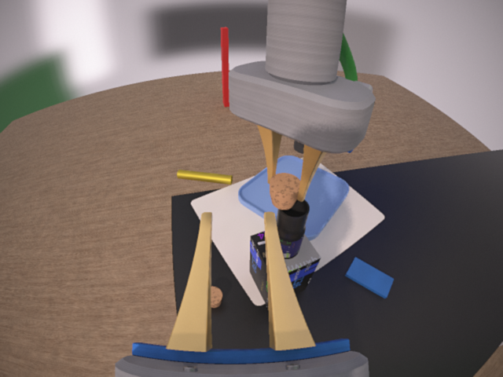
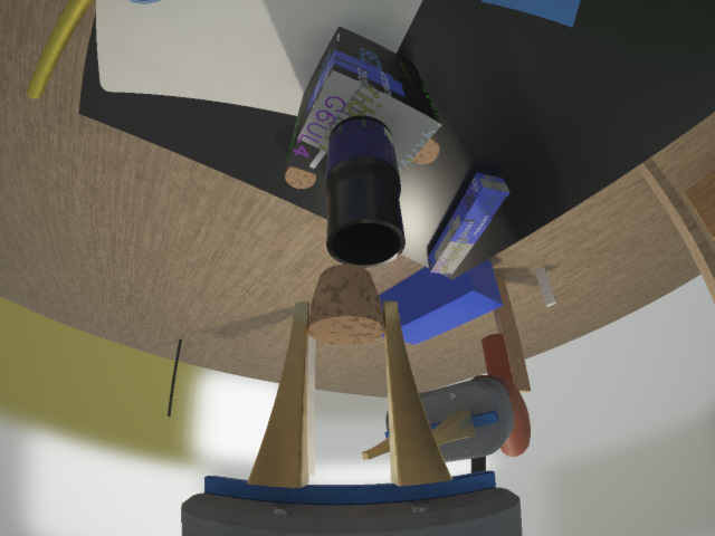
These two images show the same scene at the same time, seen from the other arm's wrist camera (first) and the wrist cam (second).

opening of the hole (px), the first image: (294, 206)
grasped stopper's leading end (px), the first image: (282, 201)
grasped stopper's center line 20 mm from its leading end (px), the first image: (285, 185)
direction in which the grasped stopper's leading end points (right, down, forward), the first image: [-0.02, 0.73, 0.69]
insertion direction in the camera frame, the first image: [-0.02, 0.73, 0.68]
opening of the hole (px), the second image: (366, 245)
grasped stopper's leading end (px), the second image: (345, 278)
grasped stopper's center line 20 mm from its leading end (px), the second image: (346, 325)
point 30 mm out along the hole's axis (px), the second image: (369, 316)
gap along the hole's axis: 0.009 m
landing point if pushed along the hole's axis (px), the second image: (345, 260)
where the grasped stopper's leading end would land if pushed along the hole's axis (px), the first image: (281, 208)

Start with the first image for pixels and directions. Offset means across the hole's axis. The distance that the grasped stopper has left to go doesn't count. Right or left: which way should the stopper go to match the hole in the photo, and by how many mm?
Right, 12 mm

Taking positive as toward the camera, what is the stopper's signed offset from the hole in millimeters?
+5 mm

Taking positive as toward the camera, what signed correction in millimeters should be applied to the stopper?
-5 mm

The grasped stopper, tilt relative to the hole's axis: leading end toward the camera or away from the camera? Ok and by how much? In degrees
0°

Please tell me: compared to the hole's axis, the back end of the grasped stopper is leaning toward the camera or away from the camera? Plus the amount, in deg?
0°

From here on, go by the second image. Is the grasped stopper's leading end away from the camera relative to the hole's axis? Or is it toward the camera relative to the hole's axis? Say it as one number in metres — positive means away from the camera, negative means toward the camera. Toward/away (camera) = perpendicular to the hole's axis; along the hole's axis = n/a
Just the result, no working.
+0.009

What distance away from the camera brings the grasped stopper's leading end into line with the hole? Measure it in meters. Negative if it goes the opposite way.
-0.009
